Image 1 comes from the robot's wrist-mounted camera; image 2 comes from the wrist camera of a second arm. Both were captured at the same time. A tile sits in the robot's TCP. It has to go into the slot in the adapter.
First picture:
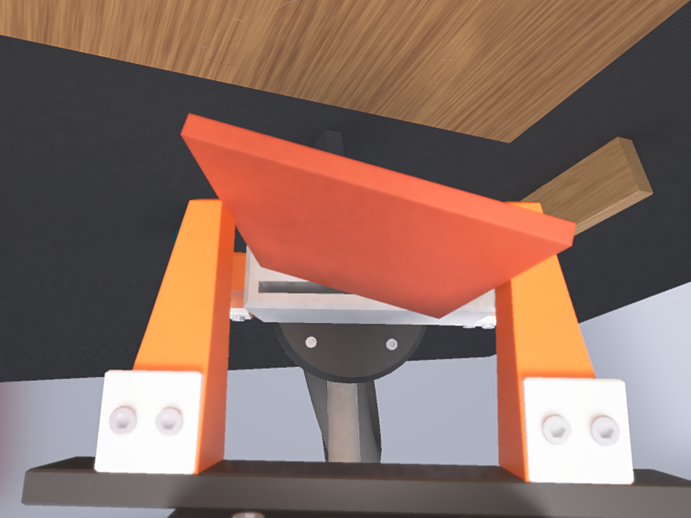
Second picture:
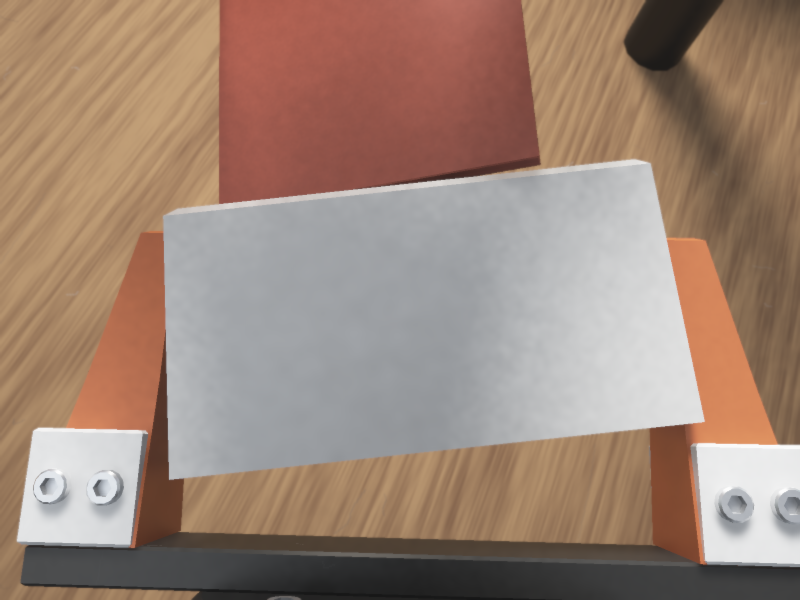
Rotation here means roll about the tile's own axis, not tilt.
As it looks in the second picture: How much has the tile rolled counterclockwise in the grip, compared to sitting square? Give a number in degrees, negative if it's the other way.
15
